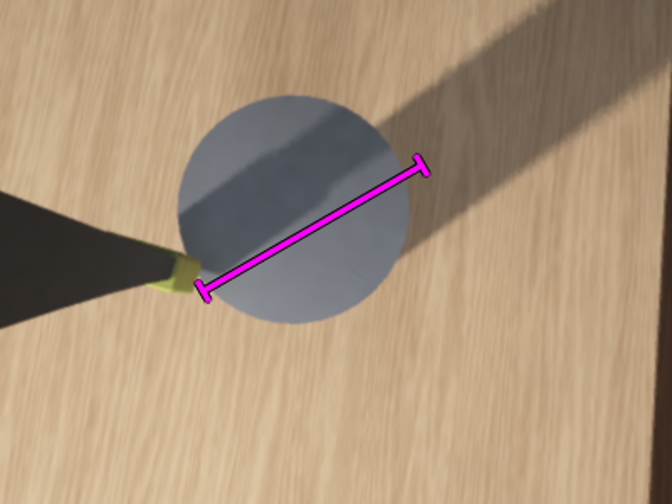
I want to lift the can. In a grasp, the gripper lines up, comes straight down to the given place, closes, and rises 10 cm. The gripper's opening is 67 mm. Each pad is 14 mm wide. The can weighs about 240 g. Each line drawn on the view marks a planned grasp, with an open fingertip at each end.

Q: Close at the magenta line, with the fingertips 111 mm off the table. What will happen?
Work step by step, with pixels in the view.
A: Open fingertips: (203, 291) and (421, 165)
Way in: clear.
The fingers overlap it by 23 mm from their tips.
Width at the pads: 52 mm
Once gripped, the pads press on it head-on.
Weight: about 240 g
Center of mass: (297, 238), 4 mm horizontally from the middle of where it's gripped
The pads can hold that.
Answer: It's held firmly, and lifts cleanly.
